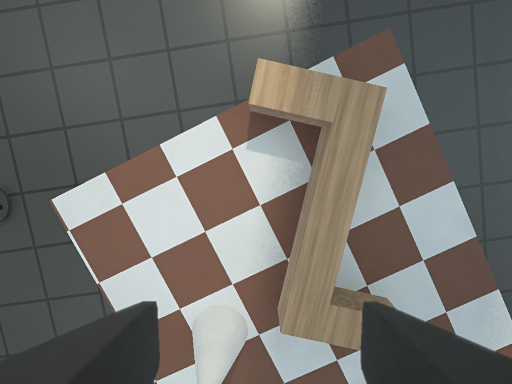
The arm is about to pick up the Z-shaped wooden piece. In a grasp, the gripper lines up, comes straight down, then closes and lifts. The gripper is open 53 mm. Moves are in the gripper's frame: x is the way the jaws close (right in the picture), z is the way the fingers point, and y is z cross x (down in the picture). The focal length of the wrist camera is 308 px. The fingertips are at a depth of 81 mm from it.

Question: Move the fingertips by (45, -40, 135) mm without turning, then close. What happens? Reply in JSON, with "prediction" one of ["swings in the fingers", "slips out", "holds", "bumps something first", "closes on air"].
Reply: {"prediction": "holds"}

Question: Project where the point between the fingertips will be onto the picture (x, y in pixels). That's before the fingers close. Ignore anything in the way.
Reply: (325, 163)

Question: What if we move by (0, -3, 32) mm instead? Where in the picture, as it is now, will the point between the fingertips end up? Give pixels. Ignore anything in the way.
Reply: (259, 274)

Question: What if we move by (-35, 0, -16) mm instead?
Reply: (92, 377)

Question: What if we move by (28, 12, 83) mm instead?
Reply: (312, 265)

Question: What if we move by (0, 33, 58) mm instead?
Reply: (259, 326)

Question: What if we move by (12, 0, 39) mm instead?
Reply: (291, 275)

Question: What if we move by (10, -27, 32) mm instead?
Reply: (287, 209)
